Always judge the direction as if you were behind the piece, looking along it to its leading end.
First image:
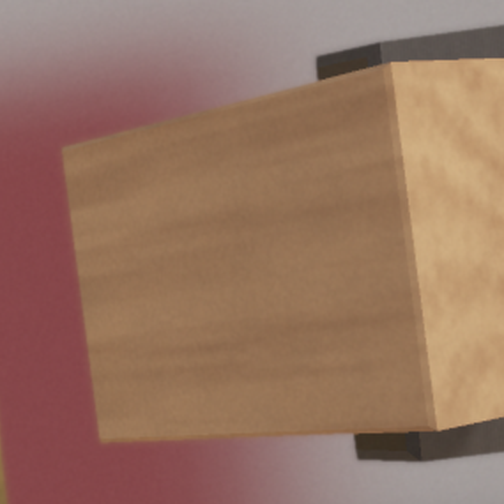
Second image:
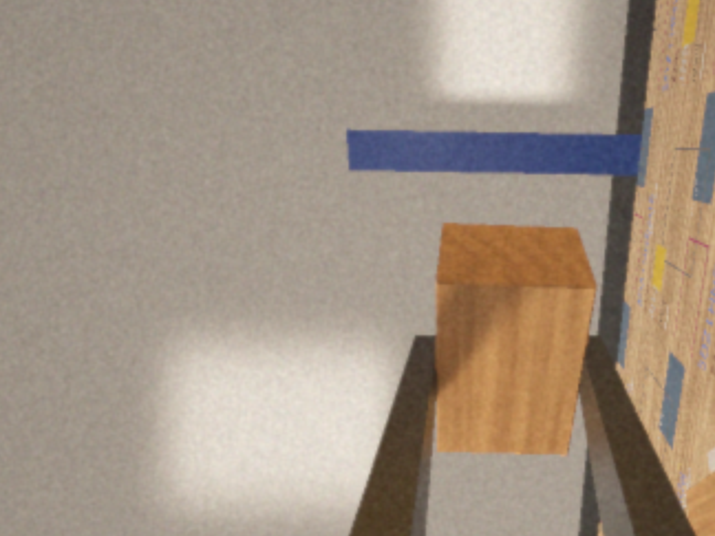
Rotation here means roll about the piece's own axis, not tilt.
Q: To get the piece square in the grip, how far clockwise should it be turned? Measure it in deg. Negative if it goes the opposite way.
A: -2
